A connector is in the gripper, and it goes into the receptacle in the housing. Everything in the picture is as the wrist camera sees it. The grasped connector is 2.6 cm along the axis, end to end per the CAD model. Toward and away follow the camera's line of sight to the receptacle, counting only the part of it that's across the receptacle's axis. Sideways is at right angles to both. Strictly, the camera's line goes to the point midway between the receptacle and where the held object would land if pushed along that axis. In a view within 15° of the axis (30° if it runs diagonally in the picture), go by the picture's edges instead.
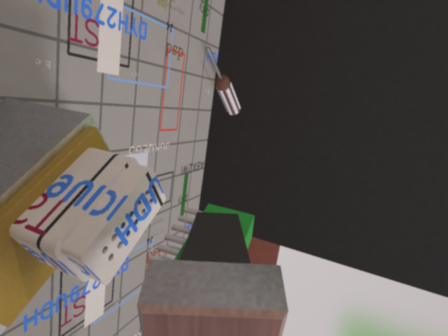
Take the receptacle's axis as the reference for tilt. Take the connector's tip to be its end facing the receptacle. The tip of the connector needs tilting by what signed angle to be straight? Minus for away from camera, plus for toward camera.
-7.8°
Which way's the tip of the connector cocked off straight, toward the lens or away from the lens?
Toward
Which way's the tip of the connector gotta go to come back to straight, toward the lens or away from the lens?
Away
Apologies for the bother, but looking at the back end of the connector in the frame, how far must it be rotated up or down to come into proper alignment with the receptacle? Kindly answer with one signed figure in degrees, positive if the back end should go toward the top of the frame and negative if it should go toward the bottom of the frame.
-2.8°
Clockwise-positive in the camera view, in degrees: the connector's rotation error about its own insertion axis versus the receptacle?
17.4°
